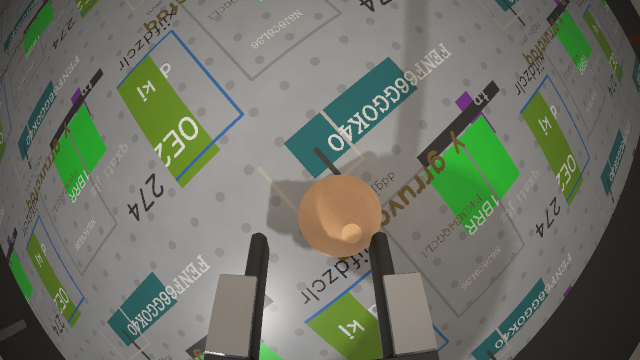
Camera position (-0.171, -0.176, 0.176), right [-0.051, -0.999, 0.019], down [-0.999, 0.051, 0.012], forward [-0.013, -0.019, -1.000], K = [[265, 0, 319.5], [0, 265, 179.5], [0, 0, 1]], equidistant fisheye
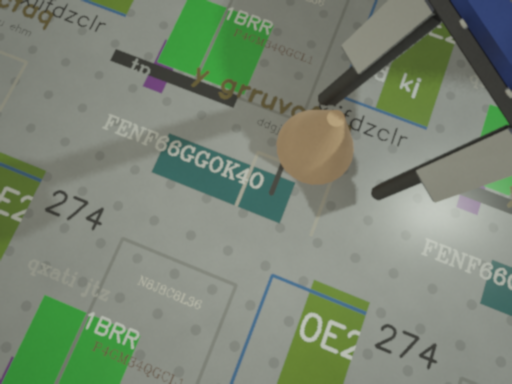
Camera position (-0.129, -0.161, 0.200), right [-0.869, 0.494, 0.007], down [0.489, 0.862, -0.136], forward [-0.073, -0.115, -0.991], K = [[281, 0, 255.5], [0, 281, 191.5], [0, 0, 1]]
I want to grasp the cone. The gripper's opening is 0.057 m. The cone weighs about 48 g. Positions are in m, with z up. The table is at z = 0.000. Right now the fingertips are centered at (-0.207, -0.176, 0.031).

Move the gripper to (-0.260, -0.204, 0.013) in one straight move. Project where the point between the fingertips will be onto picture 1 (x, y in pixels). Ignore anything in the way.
(363, 305)

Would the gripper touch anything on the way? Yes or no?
No
